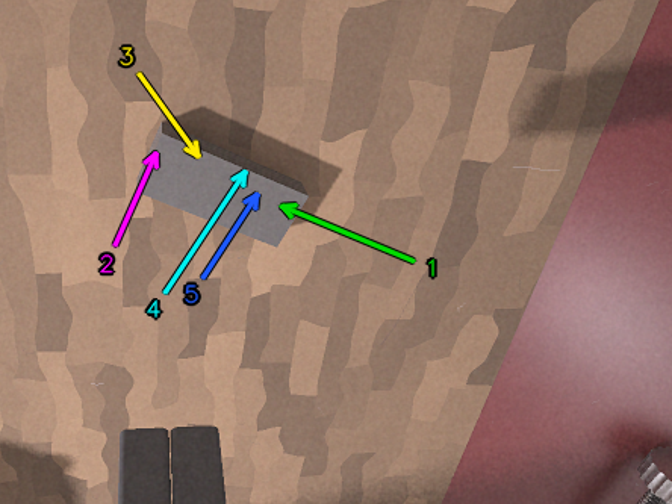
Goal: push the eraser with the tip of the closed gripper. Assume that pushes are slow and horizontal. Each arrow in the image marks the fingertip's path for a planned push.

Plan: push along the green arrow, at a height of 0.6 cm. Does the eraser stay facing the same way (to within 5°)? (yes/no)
yes
